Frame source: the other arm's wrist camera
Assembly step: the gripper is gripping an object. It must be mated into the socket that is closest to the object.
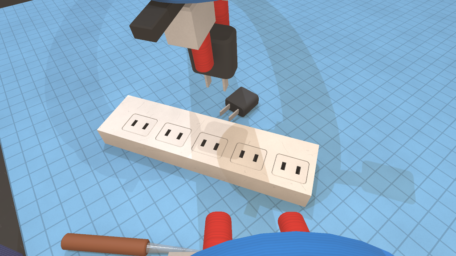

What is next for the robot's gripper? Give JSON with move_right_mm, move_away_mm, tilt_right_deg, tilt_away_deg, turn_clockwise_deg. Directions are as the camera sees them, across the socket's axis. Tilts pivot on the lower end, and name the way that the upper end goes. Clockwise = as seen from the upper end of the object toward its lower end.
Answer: {"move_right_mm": -9.1, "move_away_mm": 4.1, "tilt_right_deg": 4, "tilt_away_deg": 7, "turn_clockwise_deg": 0}
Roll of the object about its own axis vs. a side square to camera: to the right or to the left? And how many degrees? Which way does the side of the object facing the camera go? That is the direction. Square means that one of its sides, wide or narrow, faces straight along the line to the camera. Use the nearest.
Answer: Left, 26°
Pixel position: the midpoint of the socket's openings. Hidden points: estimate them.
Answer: [209, 144]
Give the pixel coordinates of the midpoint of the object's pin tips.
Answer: [217, 86]
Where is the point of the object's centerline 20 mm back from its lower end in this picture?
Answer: [214, 65]
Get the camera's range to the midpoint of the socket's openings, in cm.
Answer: 23.8 cm
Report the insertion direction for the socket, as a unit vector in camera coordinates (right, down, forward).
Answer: [0.01, 0.65, 0.76]
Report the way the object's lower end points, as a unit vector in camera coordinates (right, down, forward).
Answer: [0.07, 0.55, 0.83]
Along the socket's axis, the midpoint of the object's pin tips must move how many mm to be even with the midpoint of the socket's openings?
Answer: 73 mm
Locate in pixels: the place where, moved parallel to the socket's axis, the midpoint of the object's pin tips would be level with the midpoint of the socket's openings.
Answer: [219, 147]
